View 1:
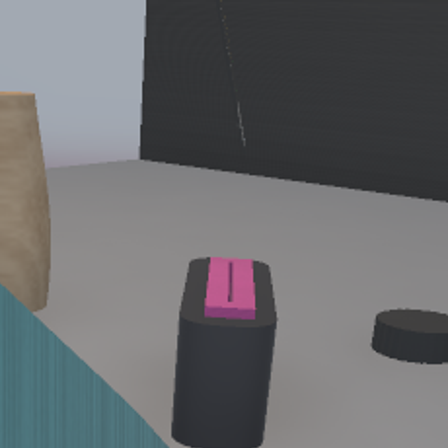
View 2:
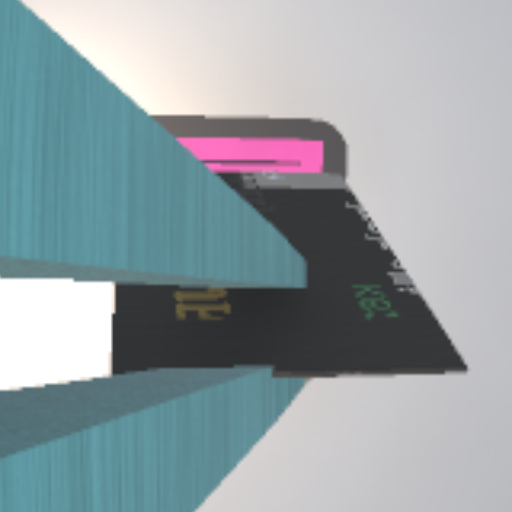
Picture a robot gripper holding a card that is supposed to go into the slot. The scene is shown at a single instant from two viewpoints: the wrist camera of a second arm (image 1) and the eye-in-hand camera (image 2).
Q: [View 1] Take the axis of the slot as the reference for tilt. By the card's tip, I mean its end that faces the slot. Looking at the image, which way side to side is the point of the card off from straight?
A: Right

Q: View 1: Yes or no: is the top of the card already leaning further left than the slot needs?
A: yes

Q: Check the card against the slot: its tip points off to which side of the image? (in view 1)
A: Right

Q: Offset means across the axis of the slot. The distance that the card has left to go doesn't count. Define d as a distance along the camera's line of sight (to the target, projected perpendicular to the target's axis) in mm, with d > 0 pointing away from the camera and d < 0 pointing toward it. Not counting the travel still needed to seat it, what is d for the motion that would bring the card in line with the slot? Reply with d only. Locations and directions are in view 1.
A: 2

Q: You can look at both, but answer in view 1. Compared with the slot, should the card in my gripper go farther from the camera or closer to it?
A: It should go farther from the camera.
